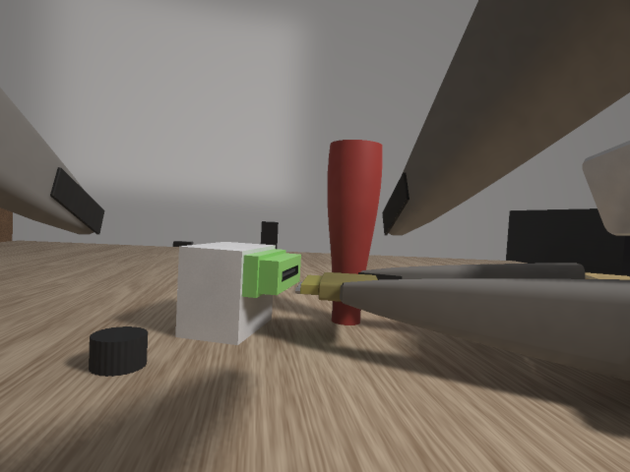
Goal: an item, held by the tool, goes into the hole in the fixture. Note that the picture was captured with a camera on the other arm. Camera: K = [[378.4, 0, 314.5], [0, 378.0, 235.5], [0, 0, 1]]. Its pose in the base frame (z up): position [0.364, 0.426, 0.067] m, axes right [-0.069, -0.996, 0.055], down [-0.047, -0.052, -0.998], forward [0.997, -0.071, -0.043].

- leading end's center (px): [304, 283]
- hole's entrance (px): [290, 272]
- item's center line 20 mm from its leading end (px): [339, 285]
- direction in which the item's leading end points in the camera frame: [-0.99, -0.05, 0.09]
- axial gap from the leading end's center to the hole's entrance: 9 mm
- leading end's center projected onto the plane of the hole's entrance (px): [289, 282]

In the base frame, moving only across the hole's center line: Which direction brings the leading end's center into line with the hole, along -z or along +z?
+z

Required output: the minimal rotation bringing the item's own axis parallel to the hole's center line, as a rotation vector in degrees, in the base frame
[0, 0, -7]

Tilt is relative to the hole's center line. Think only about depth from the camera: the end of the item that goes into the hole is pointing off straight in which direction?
Toward the camera

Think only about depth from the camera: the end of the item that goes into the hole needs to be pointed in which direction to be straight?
Away from the camera

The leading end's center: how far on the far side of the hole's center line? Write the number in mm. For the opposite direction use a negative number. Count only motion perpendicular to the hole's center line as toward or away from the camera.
-1

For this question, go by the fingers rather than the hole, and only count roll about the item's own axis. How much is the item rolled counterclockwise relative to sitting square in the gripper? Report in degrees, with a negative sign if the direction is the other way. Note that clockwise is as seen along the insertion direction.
0

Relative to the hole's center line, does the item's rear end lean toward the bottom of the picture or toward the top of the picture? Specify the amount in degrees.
up, 1 deg

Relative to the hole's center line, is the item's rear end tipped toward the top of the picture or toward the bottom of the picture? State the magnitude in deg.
up, 1 deg

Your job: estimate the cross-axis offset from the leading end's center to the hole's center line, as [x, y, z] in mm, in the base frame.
[1.4, -0.4, 5.3]
